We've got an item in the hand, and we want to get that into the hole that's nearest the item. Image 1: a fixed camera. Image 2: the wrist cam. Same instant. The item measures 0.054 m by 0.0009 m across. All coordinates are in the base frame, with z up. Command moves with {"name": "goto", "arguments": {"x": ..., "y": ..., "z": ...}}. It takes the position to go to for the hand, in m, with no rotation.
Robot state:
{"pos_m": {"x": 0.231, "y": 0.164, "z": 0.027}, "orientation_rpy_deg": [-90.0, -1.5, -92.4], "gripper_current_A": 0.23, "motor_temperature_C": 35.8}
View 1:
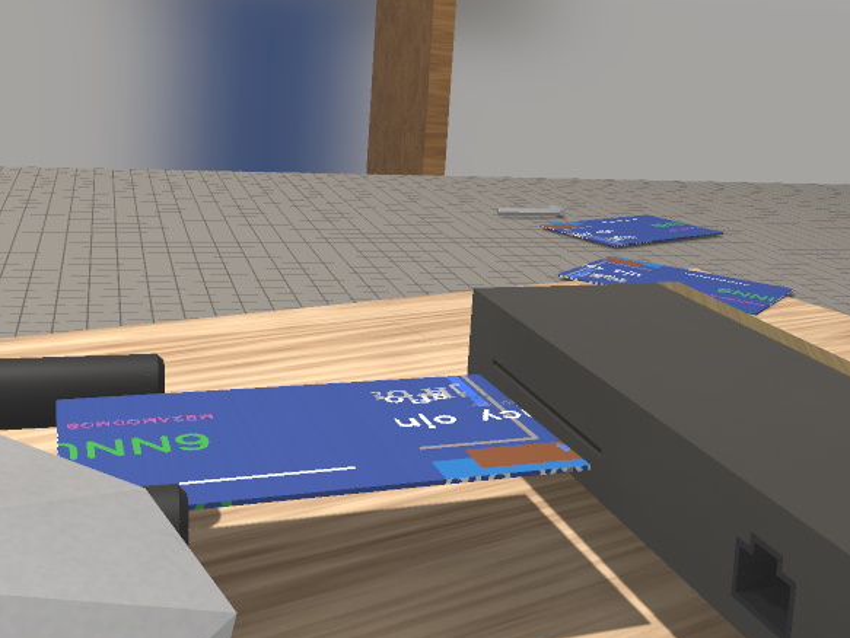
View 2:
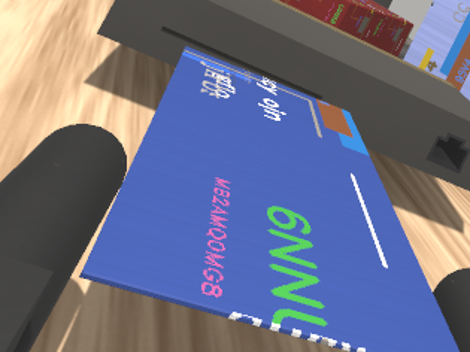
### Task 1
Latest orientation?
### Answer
[-90.0, -1.5, -92.4]

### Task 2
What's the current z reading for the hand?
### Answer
0.027
